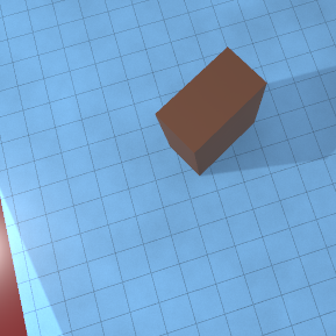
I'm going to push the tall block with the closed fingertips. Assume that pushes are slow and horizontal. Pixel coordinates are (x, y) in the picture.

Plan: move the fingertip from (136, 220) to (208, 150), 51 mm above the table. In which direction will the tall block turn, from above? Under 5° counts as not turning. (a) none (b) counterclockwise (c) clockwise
b
